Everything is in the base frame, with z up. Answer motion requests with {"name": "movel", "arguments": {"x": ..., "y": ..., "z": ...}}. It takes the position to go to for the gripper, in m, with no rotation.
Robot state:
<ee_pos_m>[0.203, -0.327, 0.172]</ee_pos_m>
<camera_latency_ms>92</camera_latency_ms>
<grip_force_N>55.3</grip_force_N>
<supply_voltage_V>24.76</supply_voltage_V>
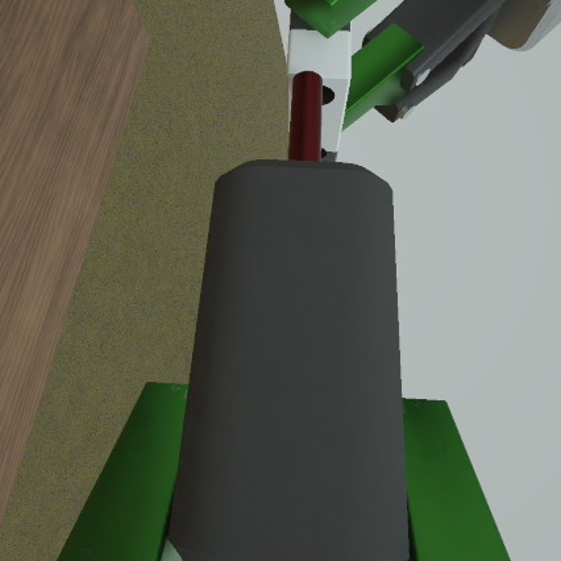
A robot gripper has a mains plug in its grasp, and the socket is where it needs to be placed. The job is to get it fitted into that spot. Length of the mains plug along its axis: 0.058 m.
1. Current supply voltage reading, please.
24.76 V
